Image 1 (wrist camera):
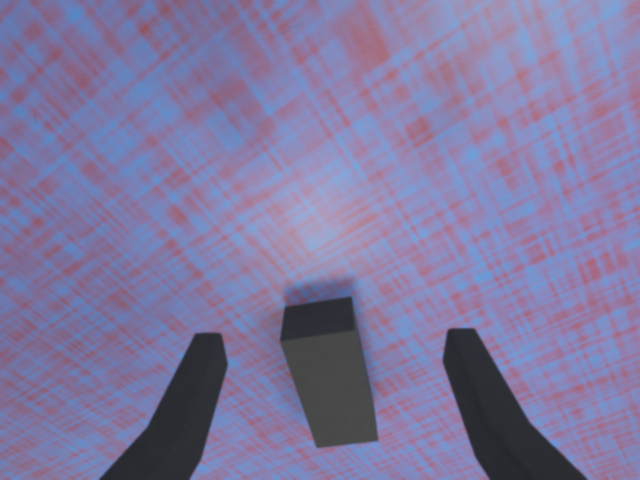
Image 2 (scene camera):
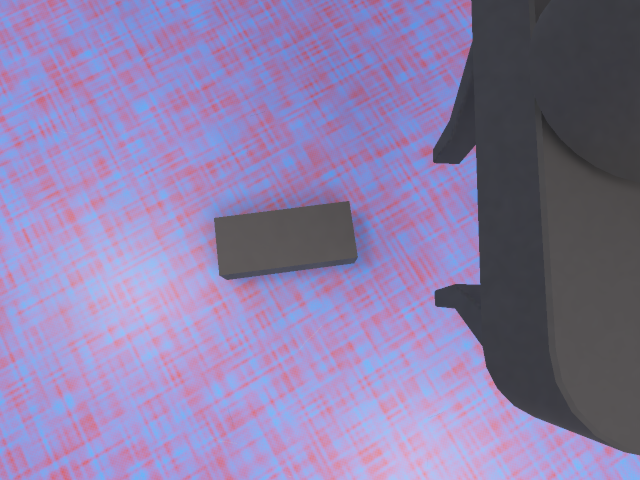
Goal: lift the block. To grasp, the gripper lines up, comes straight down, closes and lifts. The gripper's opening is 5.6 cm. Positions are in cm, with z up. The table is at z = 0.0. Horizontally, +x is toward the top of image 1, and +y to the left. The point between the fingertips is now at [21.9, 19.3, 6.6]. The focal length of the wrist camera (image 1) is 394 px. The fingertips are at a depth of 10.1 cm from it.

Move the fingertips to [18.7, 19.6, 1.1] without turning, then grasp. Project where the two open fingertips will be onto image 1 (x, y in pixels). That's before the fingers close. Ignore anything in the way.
[257, 308] and [392, 305]

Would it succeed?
No

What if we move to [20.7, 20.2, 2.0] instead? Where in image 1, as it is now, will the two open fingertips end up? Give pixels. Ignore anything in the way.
[233, 282] and [383, 278]

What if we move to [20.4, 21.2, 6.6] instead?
[164, 387] and [367, 384]

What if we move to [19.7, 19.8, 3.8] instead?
[236, 338] and [399, 335]

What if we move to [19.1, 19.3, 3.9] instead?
[251, 351] and [411, 349]

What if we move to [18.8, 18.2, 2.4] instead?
[286, 329] and [432, 327]

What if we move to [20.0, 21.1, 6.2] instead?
[174, 388] and [368, 386]
